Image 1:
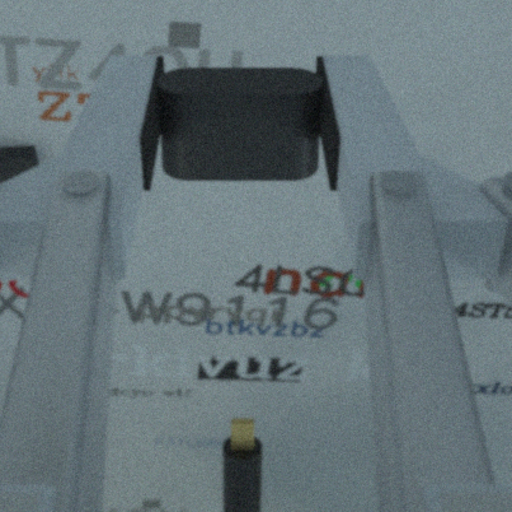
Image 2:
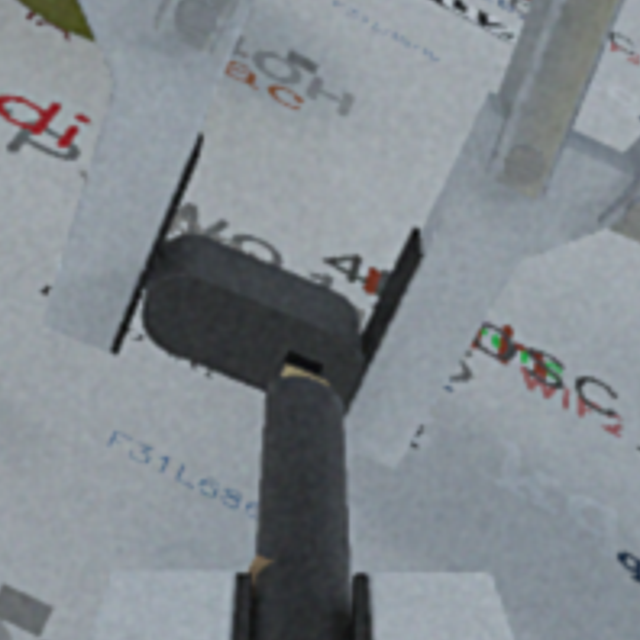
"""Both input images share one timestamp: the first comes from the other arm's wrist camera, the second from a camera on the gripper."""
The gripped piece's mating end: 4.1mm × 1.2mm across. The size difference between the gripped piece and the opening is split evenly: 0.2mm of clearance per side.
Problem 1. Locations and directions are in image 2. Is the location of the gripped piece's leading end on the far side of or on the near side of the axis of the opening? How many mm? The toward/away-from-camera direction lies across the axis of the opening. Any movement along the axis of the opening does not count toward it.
14.9 mm to the near side
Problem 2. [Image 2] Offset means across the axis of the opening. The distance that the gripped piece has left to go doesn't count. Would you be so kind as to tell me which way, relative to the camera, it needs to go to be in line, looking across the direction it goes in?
Away from the camera
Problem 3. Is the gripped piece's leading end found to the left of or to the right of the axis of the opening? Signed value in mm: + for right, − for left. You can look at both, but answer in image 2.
0.1
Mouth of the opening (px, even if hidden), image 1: (276, 165)
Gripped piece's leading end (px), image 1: (242, 421)
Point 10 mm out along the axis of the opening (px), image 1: (275, 214)
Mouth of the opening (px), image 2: (303, 363)
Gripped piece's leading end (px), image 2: (304, 378)
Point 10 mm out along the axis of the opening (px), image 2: (303, 396)
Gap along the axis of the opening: 43.9 mm
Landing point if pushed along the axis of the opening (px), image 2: (305, 236)
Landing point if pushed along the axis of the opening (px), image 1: (242, 215)
